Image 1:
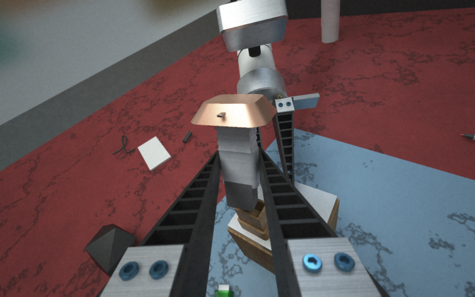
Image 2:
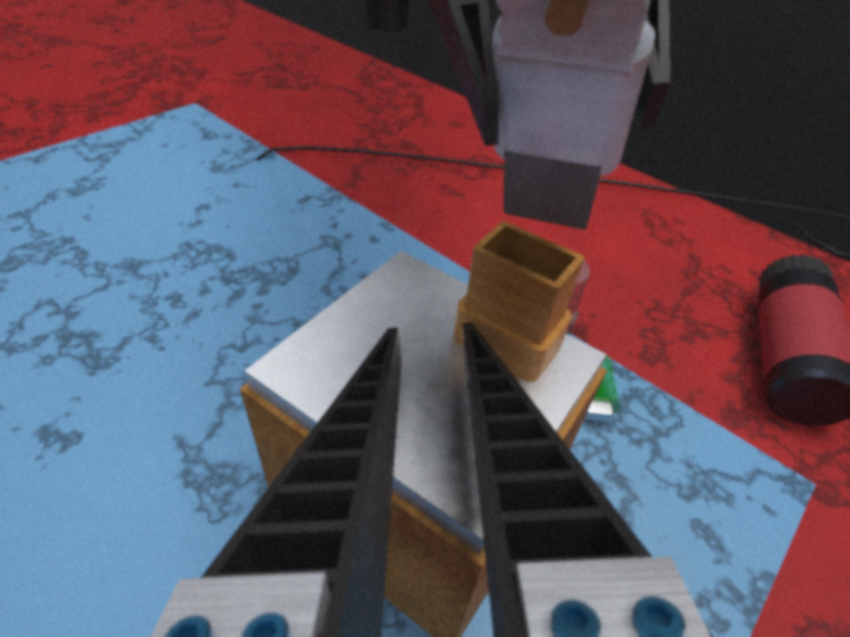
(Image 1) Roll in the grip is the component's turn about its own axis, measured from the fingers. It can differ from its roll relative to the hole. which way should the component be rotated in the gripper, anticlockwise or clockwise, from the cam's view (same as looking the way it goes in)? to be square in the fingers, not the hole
anticlockwise

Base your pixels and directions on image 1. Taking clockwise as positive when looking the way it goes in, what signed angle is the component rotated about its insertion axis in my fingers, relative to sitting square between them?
21°

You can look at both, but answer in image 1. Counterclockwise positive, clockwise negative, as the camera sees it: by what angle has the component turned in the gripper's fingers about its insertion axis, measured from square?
-21°

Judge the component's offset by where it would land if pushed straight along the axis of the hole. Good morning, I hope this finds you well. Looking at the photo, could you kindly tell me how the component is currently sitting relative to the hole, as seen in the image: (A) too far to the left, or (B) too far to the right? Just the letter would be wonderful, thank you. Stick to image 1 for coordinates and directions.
A

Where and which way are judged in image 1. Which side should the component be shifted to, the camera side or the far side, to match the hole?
The far side, 3.5 mm.

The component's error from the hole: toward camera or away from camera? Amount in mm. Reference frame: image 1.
Toward camera, 3.5 mm.

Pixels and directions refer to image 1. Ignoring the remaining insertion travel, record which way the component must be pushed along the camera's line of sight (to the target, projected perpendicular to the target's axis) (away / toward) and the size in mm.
Away, 3.5 mm

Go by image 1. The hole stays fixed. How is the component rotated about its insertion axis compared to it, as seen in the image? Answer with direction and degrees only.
counterclockwise 16 degrees

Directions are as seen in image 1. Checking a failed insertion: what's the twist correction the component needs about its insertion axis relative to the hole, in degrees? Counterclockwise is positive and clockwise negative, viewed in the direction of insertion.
-16°

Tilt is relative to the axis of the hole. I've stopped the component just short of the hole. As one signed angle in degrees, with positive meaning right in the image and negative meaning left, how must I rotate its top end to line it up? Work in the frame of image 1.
-16°

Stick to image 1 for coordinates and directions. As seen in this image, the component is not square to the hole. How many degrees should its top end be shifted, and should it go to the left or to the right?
16 degrees, to the left

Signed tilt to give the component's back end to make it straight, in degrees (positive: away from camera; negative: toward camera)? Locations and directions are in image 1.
-15°

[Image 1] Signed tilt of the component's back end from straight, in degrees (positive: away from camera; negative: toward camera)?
+15°

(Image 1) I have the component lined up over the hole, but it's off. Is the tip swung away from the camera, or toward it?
Toward the camera.
